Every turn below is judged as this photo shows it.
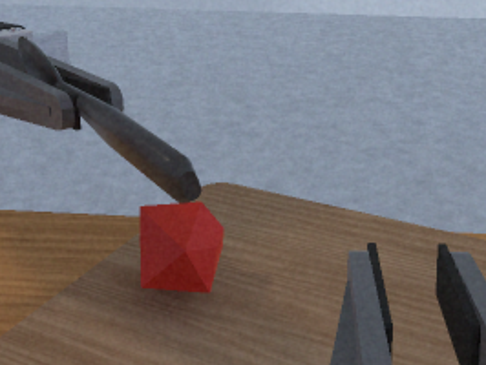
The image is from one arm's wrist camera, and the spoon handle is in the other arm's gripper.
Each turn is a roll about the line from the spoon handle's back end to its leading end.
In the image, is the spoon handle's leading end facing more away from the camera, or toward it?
toward
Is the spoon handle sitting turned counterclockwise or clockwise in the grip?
counterclockwise
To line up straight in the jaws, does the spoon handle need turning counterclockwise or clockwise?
clockwise
